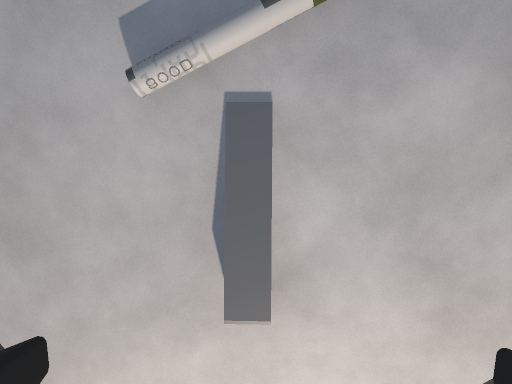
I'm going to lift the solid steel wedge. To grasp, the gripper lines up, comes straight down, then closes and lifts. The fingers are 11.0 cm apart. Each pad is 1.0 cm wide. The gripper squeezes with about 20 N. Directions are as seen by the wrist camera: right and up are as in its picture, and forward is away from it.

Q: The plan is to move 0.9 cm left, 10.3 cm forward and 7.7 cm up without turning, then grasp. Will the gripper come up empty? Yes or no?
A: Yes
